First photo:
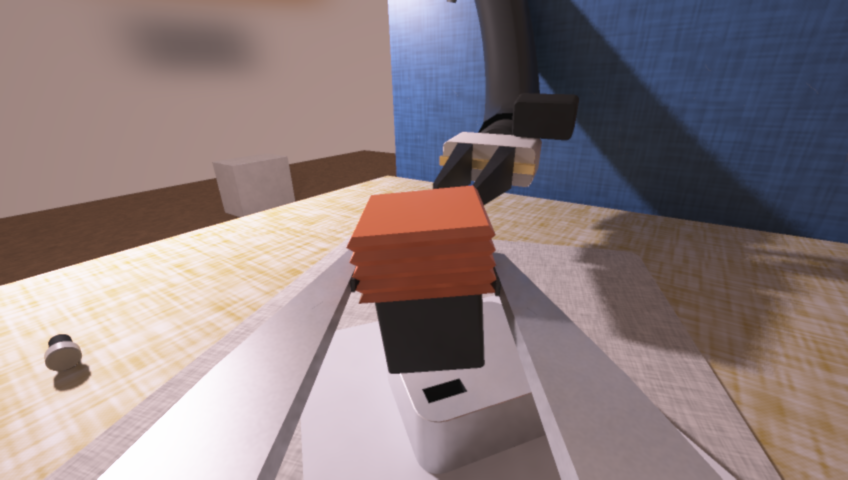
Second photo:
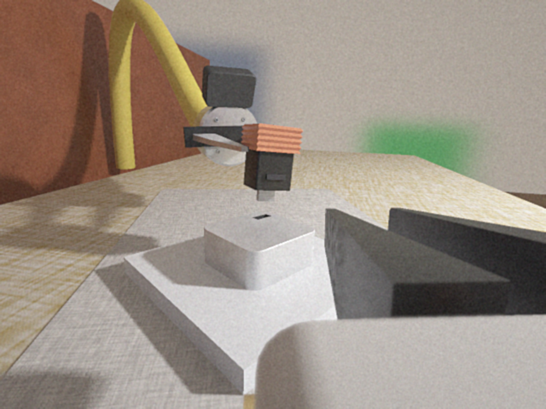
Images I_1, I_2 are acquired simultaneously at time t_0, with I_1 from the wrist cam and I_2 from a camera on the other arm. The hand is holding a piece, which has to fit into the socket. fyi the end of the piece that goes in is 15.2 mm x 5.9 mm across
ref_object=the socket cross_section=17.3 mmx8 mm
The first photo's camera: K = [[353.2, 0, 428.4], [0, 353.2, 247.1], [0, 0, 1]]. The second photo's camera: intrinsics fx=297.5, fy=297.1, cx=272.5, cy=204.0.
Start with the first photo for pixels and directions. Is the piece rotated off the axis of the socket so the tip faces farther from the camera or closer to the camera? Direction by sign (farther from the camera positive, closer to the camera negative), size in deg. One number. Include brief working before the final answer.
If it were straight, the piece would be seen about 48° from end-on
It's seen about 46° from end-on
Its tail end leans 48 - 46 = 2° closer to the camera, so its tip points farther from the camera
Answer: 2

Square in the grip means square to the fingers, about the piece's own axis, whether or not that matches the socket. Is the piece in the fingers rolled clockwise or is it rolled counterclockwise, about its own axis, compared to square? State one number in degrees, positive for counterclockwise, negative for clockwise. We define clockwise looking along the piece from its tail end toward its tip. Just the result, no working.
1

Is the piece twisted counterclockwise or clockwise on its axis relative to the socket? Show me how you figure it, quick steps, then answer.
Across its tip, its midline runs from (420, 364) to (456, 362)
Matched to the socket, that would run from (421, 369) to (454, 357)
So it's rolled about 20° clockwise
Answer: clockwise

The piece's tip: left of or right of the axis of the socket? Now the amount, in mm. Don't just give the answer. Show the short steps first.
Tip at (438, 363), socket at (444, 390)
Gap along the axis ≈ 14.7 mm
Pushed straight in, it lands at (438, 391)
Its miss has a component of 6.6 px left
Scale that way ≈ 2.41 px/mm
Offset = 6.6 / 2.41 = 2.7 mm
Answer: 2.7 mm left

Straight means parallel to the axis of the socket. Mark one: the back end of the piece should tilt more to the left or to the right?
right

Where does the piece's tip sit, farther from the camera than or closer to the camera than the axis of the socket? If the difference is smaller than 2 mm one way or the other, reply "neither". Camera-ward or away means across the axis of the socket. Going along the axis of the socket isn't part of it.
neither

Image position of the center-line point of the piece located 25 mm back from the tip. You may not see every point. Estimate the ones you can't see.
(432, 312)

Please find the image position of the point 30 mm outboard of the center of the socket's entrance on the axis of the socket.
(445, 331)

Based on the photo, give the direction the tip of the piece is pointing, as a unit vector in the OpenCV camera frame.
[0.09, 0.89, 0.44]

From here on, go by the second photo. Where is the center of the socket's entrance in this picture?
(262, 216)

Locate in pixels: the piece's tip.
(265, 200)

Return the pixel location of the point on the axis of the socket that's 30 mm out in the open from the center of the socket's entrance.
(262, 184)

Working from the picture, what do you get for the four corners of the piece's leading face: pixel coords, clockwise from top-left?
(256, 200), (271, 200), (273, 201), (258, 201)

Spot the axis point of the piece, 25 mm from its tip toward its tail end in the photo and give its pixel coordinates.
(267, 173)

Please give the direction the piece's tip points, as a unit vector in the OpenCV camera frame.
[-0.09, 0.97, 0.20]

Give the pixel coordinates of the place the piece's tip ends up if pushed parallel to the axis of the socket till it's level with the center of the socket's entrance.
(264, 216)

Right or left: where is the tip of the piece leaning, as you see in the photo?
left

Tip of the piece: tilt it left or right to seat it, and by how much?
Right by 3°
